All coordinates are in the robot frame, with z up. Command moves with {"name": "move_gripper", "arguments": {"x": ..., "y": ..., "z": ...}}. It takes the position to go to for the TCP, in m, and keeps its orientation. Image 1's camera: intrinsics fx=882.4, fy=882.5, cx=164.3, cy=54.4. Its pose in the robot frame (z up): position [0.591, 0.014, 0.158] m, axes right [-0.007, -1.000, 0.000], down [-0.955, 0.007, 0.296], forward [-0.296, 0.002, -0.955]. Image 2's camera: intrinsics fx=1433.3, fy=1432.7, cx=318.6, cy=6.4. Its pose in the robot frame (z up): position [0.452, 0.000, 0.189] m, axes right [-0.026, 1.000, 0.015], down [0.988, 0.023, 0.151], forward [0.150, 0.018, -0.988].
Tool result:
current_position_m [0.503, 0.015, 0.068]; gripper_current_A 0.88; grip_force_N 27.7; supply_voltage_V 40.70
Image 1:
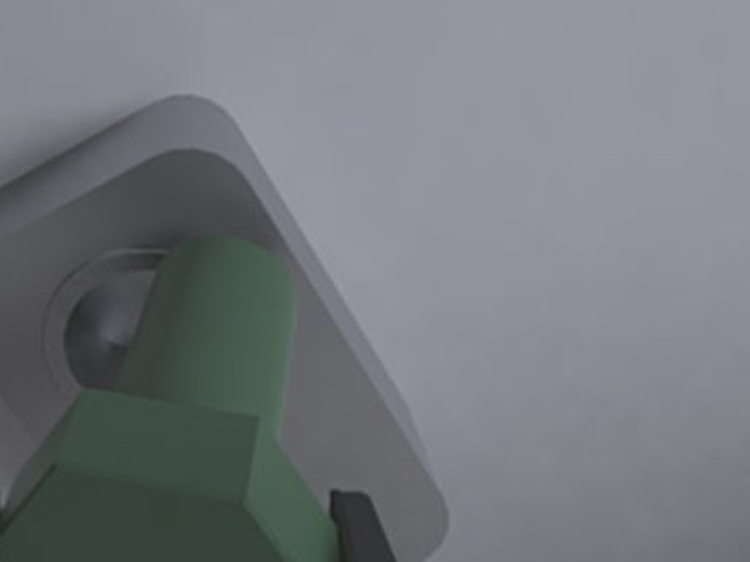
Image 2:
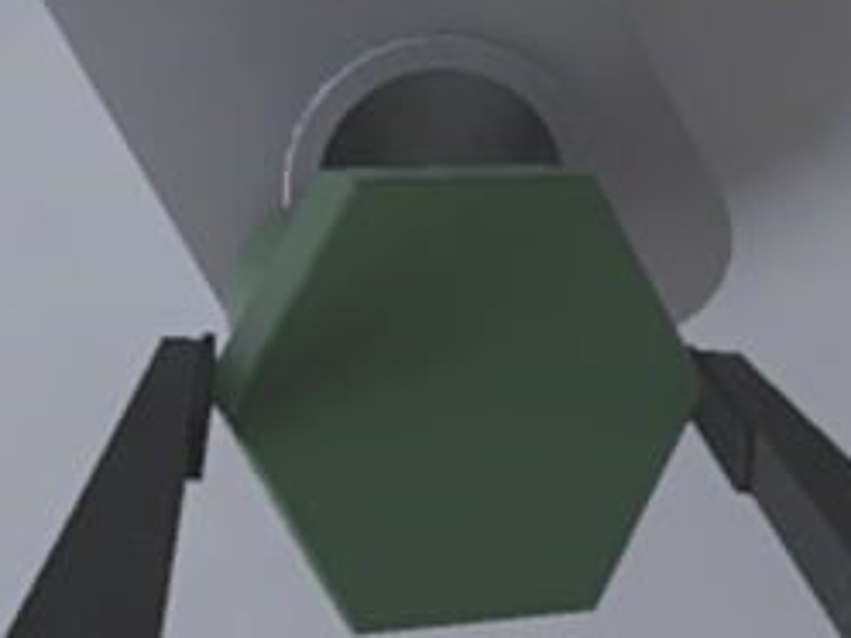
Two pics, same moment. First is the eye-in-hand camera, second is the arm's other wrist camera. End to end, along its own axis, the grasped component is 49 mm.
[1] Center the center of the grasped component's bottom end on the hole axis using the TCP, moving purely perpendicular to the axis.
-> {"name": "move_gripper", "arguments": {"x": 0.491, "y": 0.028, "z": 0.068}}
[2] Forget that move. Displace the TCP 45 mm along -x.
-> {"name": "move_gripper", "arguments": {"x": 0.458, "y": 0.015, "z": 0.068}}
